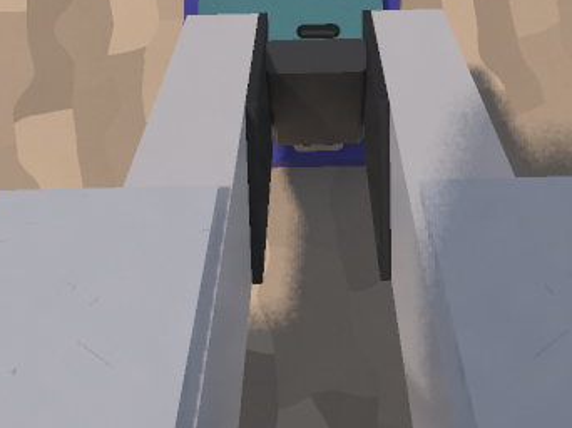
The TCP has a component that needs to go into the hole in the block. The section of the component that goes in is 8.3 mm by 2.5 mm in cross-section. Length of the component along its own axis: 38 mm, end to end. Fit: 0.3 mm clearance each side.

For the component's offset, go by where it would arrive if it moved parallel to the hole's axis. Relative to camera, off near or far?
Near
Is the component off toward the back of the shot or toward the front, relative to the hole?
Toward the front
